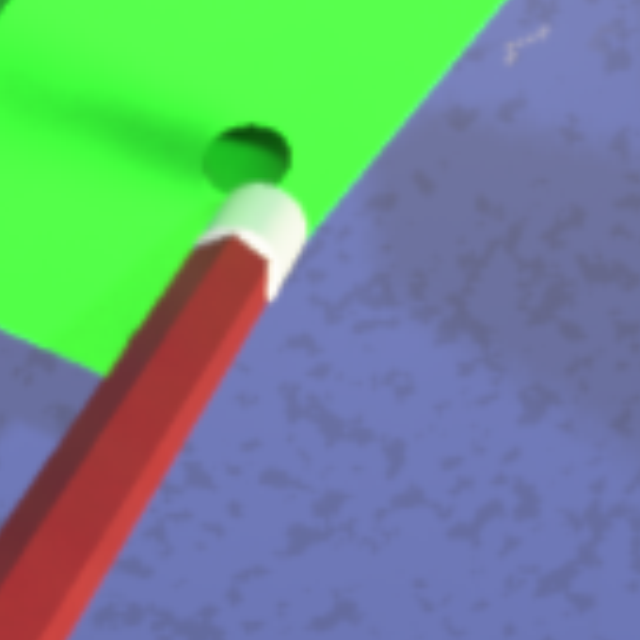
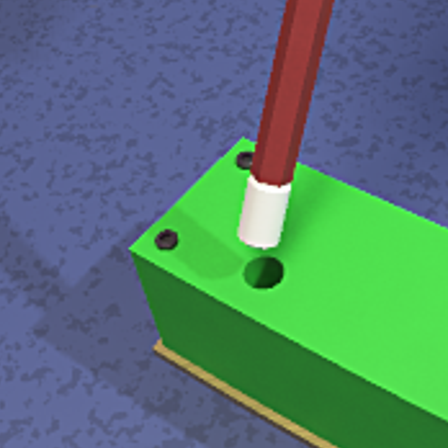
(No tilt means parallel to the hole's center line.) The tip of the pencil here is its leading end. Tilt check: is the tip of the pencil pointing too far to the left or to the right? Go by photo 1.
right
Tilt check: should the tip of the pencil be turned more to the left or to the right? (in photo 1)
left
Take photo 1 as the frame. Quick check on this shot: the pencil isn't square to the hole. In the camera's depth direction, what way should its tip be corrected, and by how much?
Toward the camera, 21°
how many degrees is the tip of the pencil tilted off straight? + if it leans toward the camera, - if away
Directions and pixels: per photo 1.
-21°
